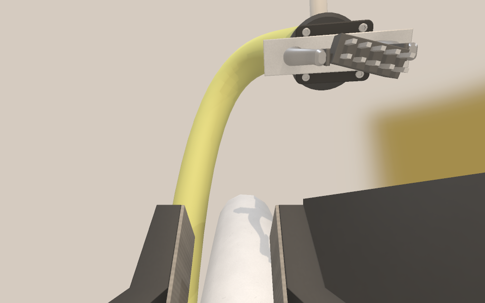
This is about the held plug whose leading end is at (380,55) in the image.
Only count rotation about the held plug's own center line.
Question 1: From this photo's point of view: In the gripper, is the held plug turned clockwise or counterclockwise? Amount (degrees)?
Clockwise, 17 deg
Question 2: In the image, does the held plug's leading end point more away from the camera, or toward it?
Toward
